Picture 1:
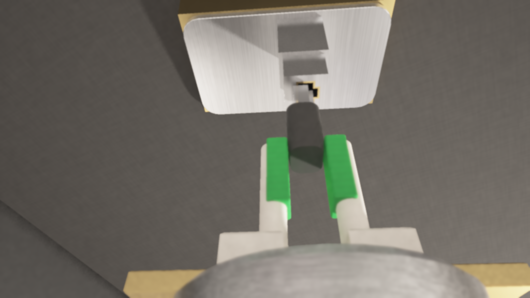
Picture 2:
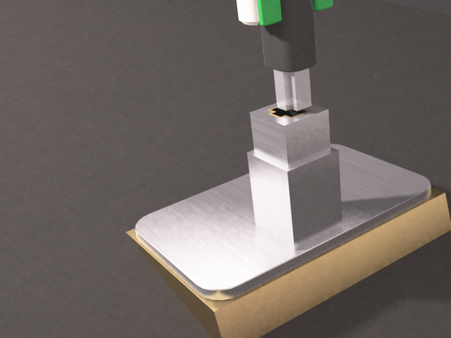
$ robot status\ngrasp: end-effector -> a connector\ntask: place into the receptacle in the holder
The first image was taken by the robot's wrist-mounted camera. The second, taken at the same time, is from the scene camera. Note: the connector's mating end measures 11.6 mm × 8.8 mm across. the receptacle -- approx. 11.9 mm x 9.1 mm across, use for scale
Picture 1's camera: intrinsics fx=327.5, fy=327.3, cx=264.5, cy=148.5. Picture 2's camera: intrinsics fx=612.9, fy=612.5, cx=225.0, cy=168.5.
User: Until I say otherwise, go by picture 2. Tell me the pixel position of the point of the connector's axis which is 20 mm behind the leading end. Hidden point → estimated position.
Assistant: [289, 50]

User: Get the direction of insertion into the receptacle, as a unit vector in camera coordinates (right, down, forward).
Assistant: [0.12, 0.90, 0.42]

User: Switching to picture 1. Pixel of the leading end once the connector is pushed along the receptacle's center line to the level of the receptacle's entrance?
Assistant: [300, 93]

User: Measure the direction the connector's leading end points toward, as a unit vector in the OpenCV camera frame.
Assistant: [0.01, -0.75, 0.66]

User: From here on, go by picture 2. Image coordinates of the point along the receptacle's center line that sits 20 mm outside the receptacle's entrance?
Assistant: [283, 56]

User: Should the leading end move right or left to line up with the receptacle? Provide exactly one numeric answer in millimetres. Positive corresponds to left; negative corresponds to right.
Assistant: 2

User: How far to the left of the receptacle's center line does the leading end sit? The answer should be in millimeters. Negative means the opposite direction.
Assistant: -2

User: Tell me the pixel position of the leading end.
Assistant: [294, 105]

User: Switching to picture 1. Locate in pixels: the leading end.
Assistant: [300, 95]

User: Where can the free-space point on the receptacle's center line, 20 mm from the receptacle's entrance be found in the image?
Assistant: [308, 123]

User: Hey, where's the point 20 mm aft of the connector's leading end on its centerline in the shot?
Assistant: [303, 125]

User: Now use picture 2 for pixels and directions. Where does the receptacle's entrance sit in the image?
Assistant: [288, 110]

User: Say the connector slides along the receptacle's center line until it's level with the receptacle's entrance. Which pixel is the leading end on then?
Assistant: [294, 108]

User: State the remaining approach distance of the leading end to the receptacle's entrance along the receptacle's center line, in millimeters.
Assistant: 1 mm

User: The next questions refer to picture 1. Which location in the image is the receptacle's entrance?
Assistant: [305, 93]

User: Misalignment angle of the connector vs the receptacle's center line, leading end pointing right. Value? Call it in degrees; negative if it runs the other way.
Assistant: 0

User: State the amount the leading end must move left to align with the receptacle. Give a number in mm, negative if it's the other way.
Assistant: -2

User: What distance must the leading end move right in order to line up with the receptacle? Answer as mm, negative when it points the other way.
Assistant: 2
